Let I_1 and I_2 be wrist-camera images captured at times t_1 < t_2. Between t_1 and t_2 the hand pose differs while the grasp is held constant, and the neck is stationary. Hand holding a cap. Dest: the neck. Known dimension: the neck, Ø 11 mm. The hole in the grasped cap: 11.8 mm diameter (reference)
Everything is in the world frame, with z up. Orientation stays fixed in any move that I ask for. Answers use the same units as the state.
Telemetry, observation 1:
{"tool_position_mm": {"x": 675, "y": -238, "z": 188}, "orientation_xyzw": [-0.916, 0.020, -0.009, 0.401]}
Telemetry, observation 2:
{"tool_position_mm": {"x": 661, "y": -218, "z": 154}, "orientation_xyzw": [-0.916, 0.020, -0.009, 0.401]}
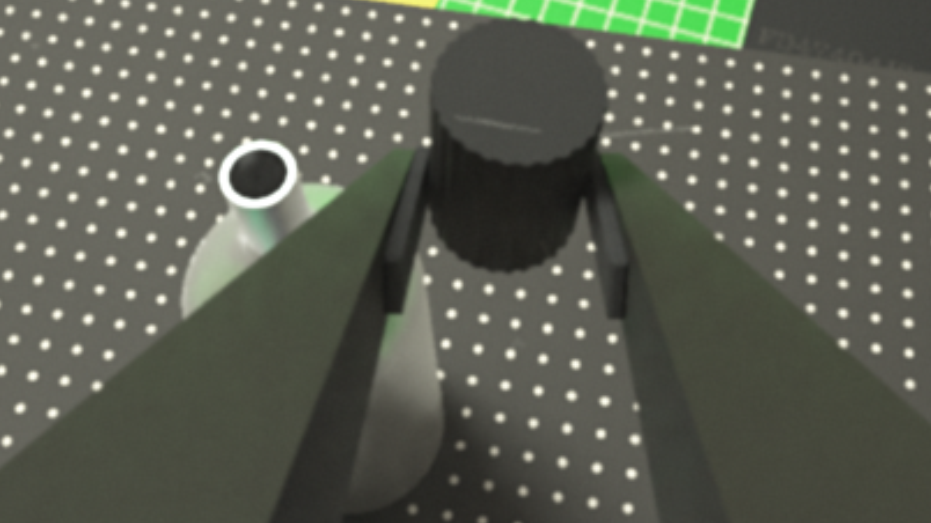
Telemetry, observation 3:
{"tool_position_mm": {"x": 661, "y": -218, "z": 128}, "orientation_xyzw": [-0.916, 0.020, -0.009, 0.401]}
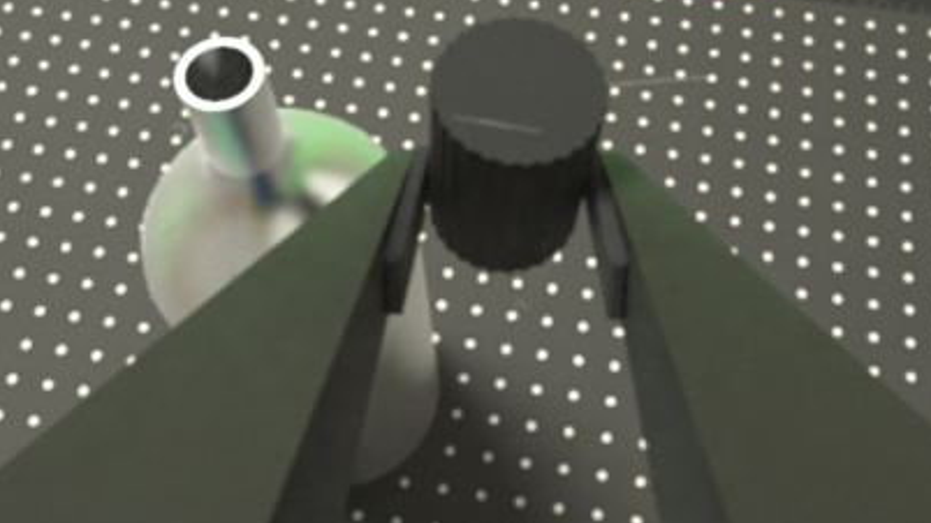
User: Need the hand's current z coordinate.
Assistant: 128 mm
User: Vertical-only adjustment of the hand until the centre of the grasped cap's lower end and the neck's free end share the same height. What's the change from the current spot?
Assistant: {"x": 0, "y": 0, "z": -2}
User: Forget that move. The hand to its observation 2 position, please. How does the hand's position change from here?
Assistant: {"x": 0, "y": 0, "z": 26}
